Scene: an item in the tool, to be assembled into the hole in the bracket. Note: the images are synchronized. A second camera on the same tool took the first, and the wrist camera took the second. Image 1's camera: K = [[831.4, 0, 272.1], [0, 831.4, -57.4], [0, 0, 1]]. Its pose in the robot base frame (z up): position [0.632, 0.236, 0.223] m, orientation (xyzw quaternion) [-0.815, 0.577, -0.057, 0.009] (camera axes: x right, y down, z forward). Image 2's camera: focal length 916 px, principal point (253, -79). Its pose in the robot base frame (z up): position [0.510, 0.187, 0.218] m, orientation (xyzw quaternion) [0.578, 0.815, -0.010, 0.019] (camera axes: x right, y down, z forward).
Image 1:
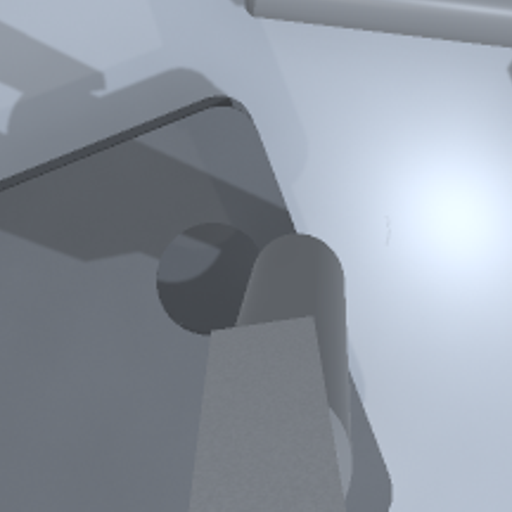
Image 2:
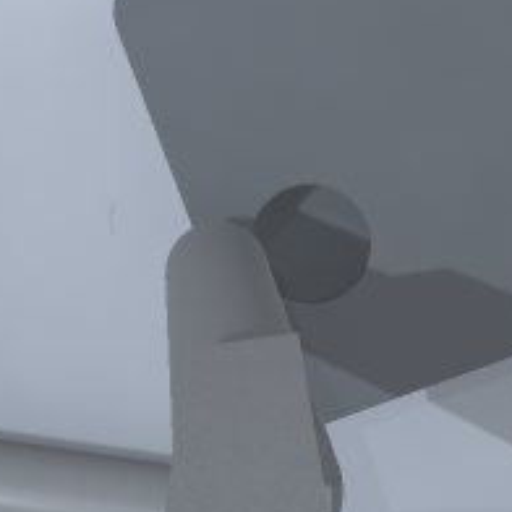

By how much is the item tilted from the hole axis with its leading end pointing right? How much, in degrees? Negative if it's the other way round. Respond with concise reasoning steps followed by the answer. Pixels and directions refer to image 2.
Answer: Leading end at (216, 268)
30 mm back along its center line: (228, 335)
If it were straight, that would be at (201, 337)
The difference has a component of 27.3 px right
At about 5.89 px/mm, that's 27.3 / 5.89 = 4.6 mm
Its rear end leans asin(4.6 / 30) = 9° that way, so its leading end points left
Answer: -9
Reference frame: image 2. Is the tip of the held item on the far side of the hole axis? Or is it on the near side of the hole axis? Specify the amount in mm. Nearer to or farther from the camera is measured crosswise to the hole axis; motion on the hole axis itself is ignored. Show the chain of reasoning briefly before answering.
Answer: Image 2: leading end at (216, 268), hole at (310, 243)
Image 1: leading end at (298, 278), hole at (211, 278)
Let g be the gap along the axis, d the offset away from image 2's camera, and s the offset to the right in image 2
s ≈ -19.0 mm
In image 2 it looks 4.1 mm out along the axis: 0.34 g + 0.93 d + 0.13 s = 4.1
In image 1 it looks 1.2 mm out along the axis: 0.3 g - 0.95 d - 0.12 s = 1.2
Solving: g = 8.7 mm, d = 3.9 mm
Answer: far side, 3.9 mm
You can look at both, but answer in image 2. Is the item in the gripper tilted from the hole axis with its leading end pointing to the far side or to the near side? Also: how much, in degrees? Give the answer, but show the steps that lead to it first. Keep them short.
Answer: If it were straight, the item would be seen about 22° from end-on
It's seen about 21° from end-on
Its rear end leans 22 - 21 = 1° to the near side, so its leading end points to the far side
Answer: far side, 1°
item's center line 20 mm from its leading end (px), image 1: (294, 311)
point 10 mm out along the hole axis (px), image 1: (212, 293)
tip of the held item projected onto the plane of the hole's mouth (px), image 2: (219, 253)
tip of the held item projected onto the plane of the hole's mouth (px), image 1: (294, 266)
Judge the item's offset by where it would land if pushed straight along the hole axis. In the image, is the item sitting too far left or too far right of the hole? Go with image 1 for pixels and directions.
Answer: Right
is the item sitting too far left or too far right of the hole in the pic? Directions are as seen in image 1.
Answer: too far right
